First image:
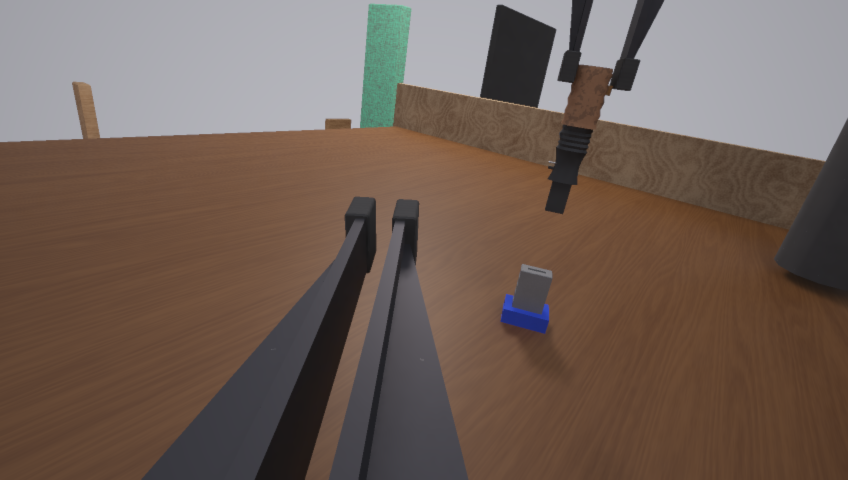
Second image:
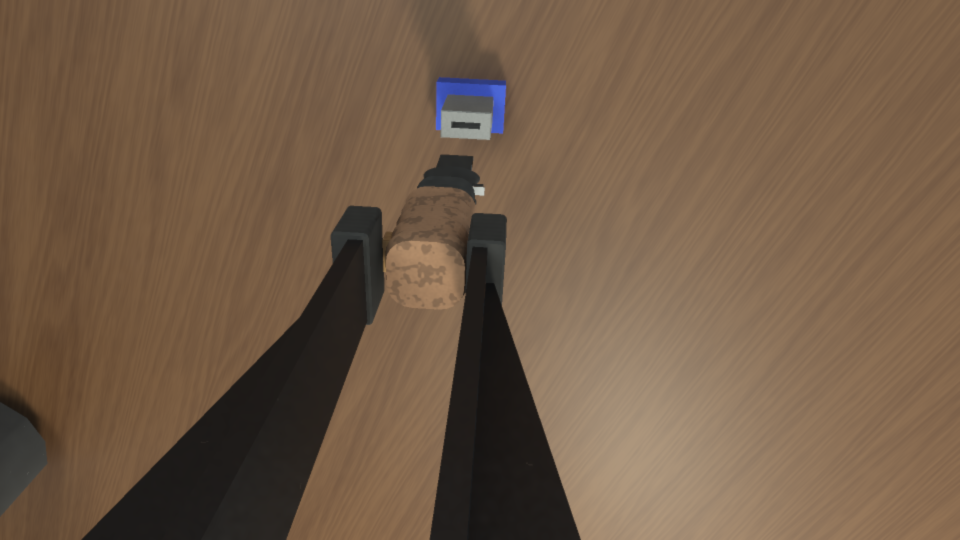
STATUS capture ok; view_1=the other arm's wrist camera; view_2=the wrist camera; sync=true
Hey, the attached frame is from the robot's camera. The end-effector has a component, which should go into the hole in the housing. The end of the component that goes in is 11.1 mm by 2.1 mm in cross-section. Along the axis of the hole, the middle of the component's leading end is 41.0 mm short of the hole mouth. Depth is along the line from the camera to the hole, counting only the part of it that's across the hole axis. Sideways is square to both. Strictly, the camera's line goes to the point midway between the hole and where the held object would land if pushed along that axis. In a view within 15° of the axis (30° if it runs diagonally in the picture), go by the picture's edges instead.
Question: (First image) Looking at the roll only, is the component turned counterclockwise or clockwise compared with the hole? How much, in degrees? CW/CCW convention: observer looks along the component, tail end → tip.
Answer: 0°
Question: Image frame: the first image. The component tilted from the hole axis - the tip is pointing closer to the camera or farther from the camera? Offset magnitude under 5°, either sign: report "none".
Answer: none
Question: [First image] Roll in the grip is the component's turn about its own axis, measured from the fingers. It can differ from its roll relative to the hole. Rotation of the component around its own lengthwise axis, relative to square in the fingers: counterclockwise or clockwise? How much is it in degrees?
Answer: 0°
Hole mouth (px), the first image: (537, 270)
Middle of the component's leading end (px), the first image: (553, 212)
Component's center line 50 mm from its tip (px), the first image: (577, 129)
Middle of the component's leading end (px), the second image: (456, 158)
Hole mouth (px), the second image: (465, 125)
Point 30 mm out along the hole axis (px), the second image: (459, 148)
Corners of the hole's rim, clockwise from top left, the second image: (451, 121), (480, 123), (480, 129), (451, 127)
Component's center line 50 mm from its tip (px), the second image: (441, 217)
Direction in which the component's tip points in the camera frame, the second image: [0.05, -0.47, 0.88]
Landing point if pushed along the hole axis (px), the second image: (465, 125)
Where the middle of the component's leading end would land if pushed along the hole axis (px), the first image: (537, 270)
